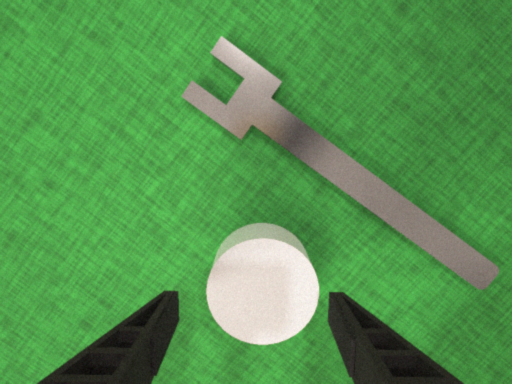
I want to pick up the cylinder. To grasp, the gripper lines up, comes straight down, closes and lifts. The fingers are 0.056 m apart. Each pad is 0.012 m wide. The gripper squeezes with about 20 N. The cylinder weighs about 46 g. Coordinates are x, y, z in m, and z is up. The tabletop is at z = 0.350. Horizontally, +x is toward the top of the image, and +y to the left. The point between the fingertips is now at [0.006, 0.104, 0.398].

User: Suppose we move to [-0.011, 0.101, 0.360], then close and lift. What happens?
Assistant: It's held firmly, and lifts cleanly.
